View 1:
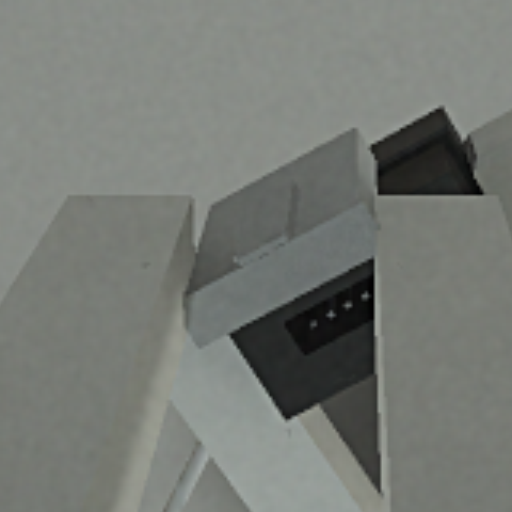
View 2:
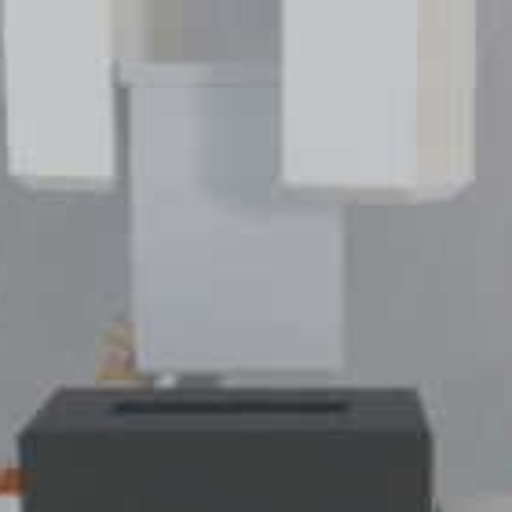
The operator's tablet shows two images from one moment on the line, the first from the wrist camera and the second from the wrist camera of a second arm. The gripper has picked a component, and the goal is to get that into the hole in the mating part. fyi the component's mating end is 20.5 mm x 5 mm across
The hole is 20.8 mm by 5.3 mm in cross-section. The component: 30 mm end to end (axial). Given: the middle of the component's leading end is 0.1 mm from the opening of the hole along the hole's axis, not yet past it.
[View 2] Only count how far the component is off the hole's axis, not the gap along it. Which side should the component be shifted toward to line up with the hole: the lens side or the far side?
the lens side

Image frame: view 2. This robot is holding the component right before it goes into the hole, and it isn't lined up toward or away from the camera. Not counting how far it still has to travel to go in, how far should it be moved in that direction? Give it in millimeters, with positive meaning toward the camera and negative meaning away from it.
+17.7 mm

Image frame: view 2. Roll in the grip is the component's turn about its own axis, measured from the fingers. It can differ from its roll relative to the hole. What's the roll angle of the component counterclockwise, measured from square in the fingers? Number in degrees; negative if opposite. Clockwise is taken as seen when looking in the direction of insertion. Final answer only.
+30
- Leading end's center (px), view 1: (292, 183)
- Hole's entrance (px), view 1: (365, 300)
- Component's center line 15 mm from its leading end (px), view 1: (286, 225)
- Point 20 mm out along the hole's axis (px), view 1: (367, 372)
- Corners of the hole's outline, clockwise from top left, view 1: (282, 322), (428, 243), (449, 278), (304, 356)
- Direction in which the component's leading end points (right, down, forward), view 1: [-0.01, -0.28, 0.96]
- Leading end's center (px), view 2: (240, 370)
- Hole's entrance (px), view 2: (231, 407)
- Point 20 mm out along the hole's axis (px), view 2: (228, 179)
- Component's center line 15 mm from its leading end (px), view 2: (239, 219)
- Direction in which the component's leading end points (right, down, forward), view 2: [0.00, 0.98, 0.19]
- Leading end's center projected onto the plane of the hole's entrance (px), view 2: (240, 371)
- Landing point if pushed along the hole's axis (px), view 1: (292, 182)
